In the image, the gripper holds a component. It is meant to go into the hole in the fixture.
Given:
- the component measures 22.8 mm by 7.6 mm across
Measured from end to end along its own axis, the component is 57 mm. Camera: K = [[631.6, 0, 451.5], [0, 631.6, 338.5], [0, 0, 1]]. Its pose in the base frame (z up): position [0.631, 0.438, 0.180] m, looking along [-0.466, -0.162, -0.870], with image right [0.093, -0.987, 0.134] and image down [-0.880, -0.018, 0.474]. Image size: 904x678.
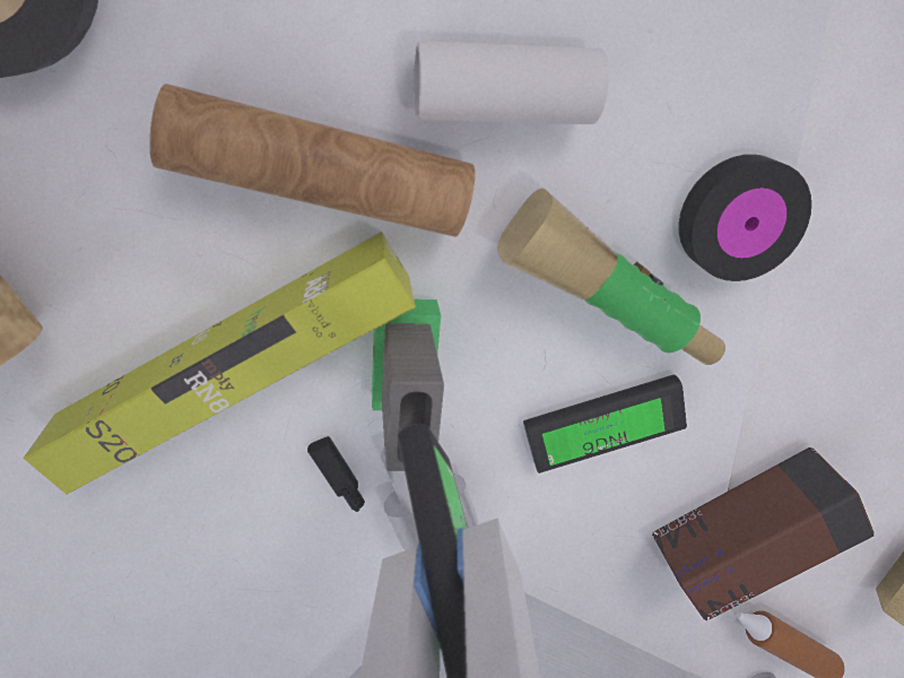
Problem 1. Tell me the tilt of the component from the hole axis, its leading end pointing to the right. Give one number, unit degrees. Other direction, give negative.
-4

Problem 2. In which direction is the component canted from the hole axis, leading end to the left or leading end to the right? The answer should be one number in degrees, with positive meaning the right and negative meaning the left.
-4

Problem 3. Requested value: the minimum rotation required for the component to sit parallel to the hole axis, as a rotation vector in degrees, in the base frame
[-8, 19, 0]

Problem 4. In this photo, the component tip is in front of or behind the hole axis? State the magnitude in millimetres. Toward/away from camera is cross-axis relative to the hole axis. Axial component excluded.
in front, 5 mm

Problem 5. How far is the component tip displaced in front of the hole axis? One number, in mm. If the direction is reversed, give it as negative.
5

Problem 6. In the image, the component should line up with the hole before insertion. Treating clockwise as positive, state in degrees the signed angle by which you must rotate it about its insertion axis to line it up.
+26°

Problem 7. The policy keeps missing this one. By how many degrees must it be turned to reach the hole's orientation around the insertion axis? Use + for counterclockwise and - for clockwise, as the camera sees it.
-26°

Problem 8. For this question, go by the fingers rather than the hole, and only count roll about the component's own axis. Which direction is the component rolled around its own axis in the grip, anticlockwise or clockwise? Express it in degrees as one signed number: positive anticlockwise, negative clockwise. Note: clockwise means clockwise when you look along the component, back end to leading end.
0

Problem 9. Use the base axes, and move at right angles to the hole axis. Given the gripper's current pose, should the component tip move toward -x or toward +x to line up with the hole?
-x

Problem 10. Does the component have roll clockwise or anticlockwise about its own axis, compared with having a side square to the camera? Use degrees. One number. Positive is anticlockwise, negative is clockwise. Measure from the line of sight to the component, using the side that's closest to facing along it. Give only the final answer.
12

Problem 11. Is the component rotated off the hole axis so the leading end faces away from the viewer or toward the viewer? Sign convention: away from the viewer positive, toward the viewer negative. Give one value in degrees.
-20

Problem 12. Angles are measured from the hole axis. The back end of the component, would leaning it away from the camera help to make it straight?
No

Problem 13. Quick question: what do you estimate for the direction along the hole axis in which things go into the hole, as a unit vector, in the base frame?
[0.00, 0.00, -1.00]

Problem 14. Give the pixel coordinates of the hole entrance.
(414, 429)

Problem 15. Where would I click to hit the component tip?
(424, 447)

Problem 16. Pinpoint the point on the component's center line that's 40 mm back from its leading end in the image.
(463, 615)

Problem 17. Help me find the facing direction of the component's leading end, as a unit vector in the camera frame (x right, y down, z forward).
[-0.23, -0.73, 0.65]

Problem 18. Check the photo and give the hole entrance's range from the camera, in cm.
16.9 cm

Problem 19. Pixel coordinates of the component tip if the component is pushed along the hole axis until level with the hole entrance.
(419, 413)
